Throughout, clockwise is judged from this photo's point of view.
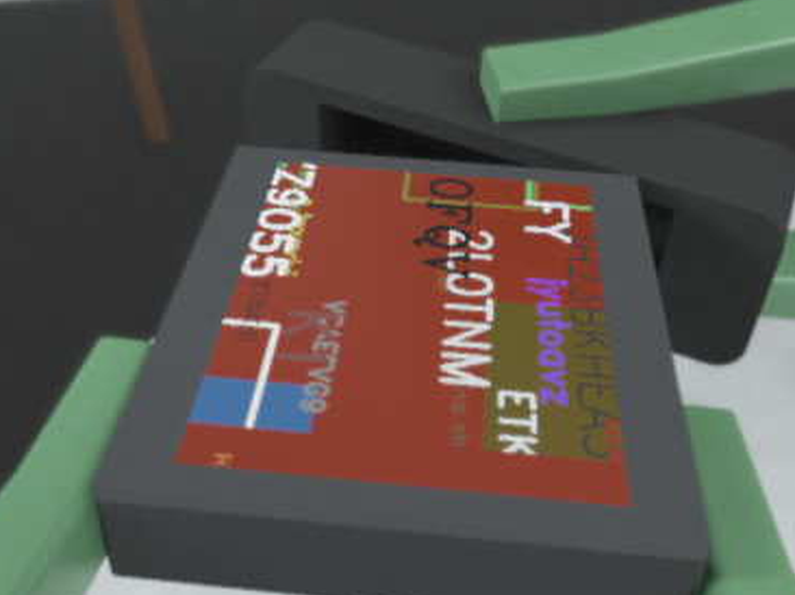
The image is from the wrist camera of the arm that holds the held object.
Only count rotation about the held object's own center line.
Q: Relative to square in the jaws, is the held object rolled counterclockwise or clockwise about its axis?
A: Counterclockwise
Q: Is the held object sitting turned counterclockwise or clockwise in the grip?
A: Counterclockwise
